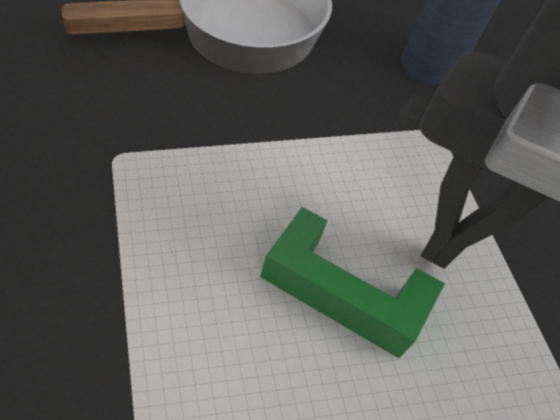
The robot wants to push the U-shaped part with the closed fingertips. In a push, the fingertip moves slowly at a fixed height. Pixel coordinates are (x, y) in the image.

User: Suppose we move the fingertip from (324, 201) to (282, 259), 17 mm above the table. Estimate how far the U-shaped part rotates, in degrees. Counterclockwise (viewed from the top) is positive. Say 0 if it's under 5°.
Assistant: 35
